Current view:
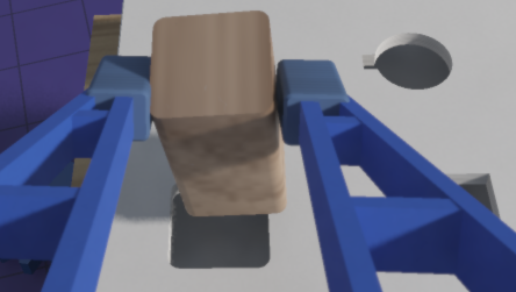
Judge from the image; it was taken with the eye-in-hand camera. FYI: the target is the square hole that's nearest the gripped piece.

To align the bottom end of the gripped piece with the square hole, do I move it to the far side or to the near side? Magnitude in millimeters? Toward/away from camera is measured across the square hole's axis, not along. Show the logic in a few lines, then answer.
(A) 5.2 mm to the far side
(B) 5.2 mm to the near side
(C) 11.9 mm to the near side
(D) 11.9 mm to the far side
Tip at (235, 168), square hole at (218, 222)
Gap along the axis ≈ 10.7 mm
Pushed straight in, it lands at (237, 198)
Its miss has a component of 22.7 px to the far side
Scale that way ≈ 4.39 px/mm
Offset = 22.7 / 4.39 = 5.2 mm
Final answer: B
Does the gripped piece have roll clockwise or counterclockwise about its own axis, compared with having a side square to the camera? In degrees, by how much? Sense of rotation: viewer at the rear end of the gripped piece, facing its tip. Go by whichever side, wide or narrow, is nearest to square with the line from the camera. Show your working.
Across its tip, its midline runs from (186, 170) to (285, 166)
Square to the camera, that would run from (186, 179) to (283, 157)
So it's rolled about 11° clockwise
Final answer: 11° clockwise
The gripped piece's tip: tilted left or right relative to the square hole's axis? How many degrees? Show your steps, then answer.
Tip at (235, 168)
30 mm back along its center line: (216, 87)
If it were straight, that would be at (228, 66)
The difference has a component of 14.3 px left
At about 6.09 px/mm, that's 14.3 / 6.09 = 2.3 mm
Its rear end leans asin(2.3 / 30) = 4° that way, so its tip points right
Final answer: 4° right
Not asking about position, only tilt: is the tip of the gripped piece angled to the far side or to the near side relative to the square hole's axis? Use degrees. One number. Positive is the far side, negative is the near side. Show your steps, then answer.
If it were straight, the gripped piece would be seen about 34° from end-on
It's seen about 27° from end-on
Its rear end leans 34 - 27 = 7° to the near side, so its tip points to the far side
Final answer: 7
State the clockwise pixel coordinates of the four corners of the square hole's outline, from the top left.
(171, 181), (267, 179), (270, 267), (167, 268)
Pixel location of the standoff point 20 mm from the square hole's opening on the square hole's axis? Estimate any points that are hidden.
(213, 165)
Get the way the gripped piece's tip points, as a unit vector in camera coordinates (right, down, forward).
[0.17, 0.56, 0.81]
